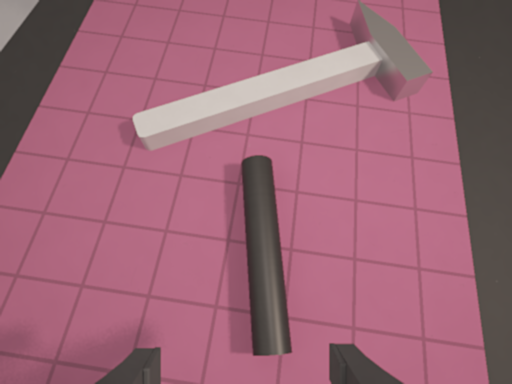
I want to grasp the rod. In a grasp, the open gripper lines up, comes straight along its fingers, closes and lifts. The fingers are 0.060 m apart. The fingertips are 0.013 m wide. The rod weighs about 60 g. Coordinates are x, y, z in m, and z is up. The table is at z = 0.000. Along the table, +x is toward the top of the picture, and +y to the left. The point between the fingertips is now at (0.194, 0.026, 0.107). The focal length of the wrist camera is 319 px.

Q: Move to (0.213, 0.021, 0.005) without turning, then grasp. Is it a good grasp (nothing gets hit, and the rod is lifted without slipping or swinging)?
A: Yes

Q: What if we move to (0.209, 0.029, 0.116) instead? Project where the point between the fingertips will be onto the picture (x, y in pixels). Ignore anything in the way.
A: (238, 319)
